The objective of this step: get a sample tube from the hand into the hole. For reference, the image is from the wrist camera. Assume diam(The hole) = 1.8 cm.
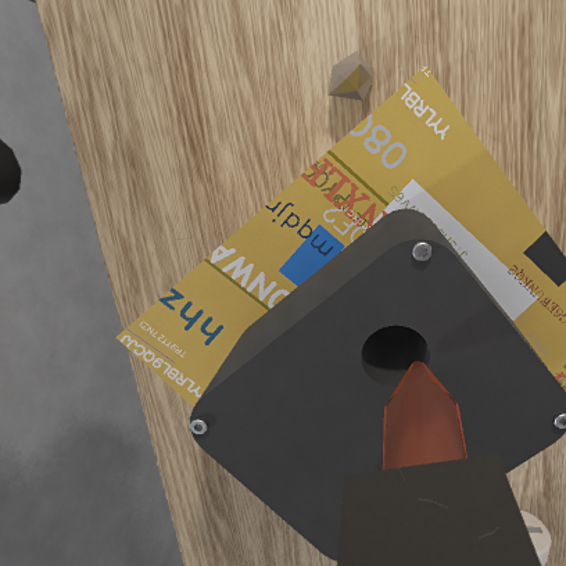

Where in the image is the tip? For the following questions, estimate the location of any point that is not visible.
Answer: (418, 367)
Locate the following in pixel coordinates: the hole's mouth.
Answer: (395, 357)
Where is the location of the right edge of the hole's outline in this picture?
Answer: (429, 352)
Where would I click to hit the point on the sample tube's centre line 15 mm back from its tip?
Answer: (421, 414)
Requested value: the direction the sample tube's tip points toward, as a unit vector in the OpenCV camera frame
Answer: [0.04, -0.45, 0.89]
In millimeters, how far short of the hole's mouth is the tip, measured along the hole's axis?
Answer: 3.8 mm
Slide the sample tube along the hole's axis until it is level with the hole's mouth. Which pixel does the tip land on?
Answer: (416, 360)
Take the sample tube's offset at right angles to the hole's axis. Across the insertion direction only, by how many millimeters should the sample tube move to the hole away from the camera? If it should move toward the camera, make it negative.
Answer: -1.7 mm
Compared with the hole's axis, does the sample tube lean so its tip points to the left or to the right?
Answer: Right
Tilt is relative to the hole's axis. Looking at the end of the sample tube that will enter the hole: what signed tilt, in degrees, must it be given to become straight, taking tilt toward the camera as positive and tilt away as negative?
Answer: -10°
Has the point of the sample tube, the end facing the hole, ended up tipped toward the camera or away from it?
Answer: Toward the camera
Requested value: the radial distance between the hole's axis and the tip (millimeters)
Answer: 5.6 mm
